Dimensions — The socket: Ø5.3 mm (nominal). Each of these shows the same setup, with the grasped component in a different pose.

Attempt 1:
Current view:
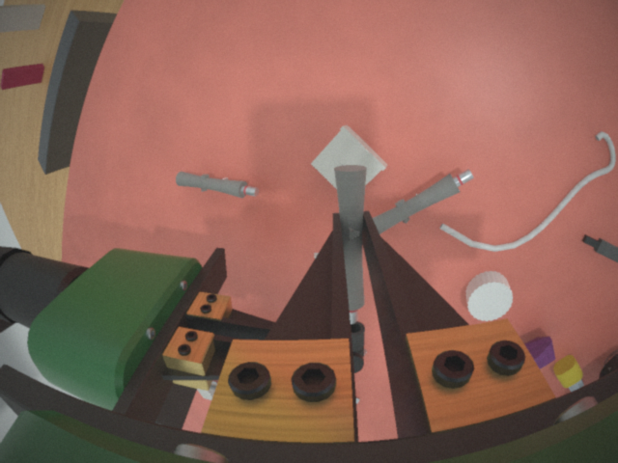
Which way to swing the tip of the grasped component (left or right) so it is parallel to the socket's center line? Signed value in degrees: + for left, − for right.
-1
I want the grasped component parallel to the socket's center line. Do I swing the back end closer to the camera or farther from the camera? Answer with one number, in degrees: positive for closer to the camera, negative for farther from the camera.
0
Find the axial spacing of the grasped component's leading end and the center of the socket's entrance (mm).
4

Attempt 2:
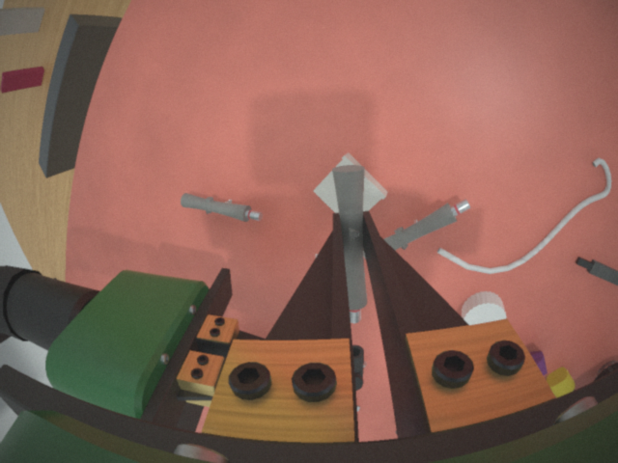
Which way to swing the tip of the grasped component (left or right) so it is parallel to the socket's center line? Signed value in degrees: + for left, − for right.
0
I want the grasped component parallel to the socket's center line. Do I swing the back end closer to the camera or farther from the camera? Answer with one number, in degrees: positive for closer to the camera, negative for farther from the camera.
0
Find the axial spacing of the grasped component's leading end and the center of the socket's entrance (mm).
19

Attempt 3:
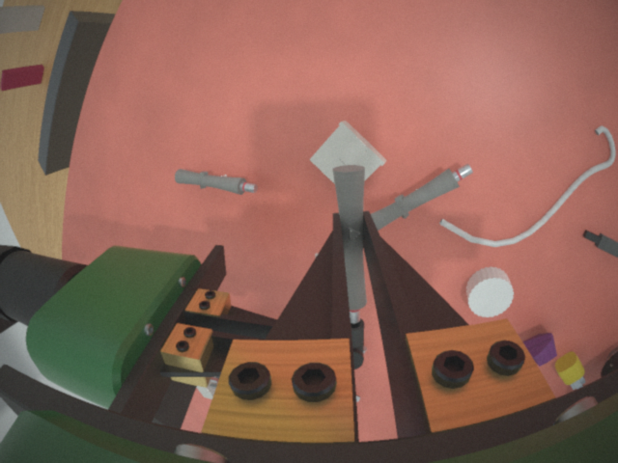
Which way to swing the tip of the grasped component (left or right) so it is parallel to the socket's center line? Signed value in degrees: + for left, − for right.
0
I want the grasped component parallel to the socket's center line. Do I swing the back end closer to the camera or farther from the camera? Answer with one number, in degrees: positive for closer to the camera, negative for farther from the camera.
0
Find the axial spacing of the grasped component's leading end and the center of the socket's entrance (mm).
2

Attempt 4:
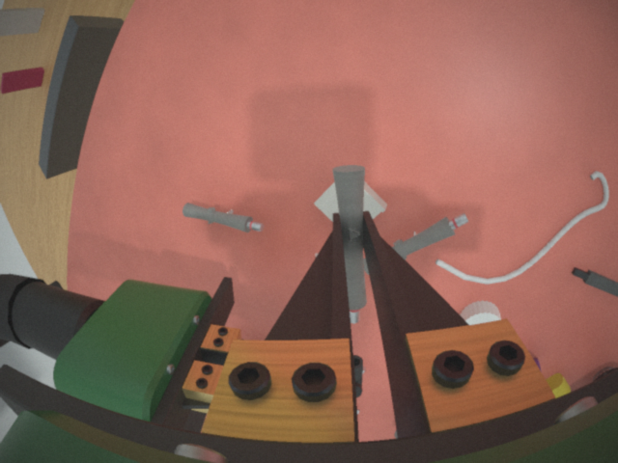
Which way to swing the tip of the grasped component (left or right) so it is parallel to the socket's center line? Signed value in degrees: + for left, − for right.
0
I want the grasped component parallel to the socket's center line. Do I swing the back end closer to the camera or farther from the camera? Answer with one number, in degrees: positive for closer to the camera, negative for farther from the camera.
0
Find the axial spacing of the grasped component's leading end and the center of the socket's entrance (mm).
26

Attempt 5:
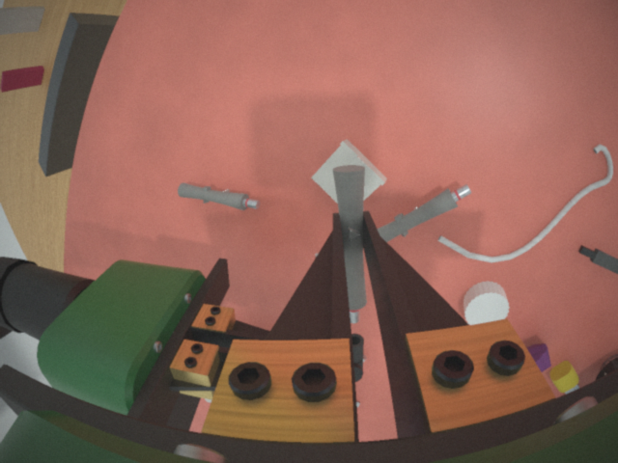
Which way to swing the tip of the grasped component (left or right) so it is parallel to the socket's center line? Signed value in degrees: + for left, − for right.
0
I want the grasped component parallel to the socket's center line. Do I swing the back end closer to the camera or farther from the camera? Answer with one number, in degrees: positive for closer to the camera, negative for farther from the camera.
0
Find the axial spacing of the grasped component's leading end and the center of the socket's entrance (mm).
12

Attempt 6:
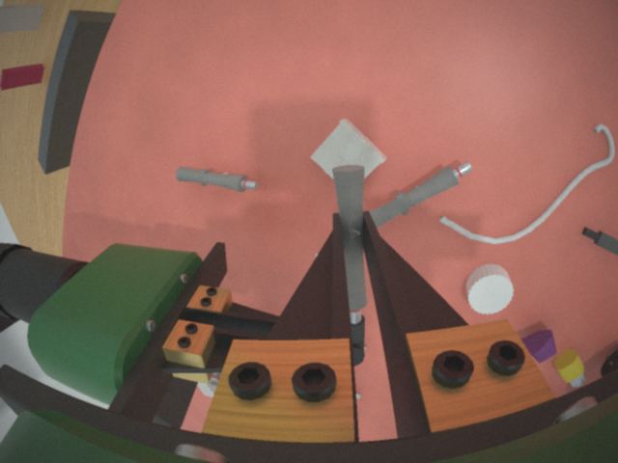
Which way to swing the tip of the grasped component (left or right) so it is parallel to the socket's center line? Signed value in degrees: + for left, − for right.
0
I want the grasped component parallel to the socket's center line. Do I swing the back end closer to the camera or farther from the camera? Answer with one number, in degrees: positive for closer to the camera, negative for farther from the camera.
0
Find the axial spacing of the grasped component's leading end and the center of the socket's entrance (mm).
1

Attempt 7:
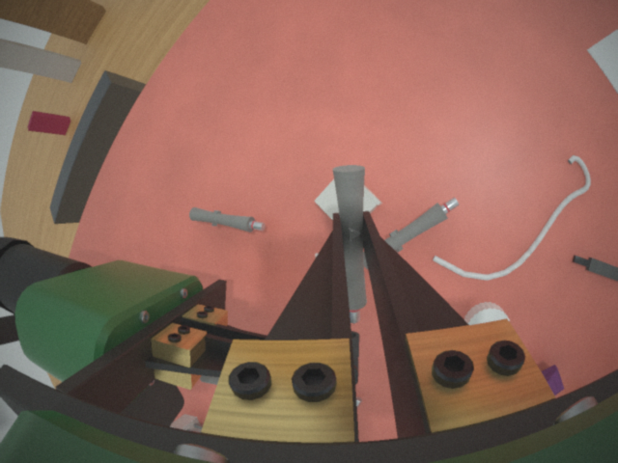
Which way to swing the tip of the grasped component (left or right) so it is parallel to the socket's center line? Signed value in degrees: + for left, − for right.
1
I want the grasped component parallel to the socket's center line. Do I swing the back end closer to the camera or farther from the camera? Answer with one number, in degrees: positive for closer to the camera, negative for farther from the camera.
-20
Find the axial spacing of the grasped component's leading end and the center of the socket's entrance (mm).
6

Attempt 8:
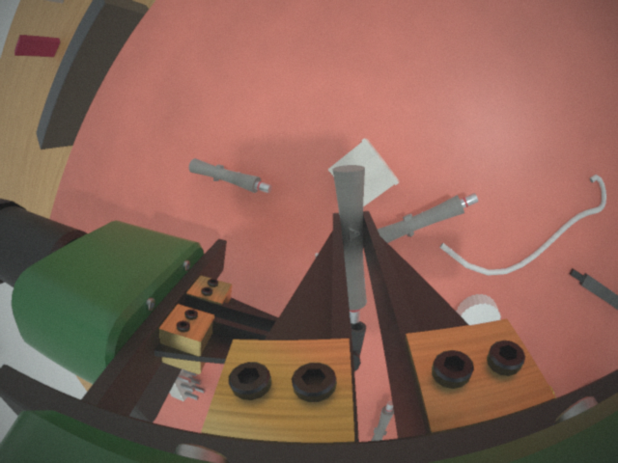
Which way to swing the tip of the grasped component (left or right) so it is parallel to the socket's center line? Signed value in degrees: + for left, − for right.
8
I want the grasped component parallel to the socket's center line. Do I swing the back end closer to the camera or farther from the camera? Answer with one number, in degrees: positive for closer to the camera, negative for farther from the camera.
-7
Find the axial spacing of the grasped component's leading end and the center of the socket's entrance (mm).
5
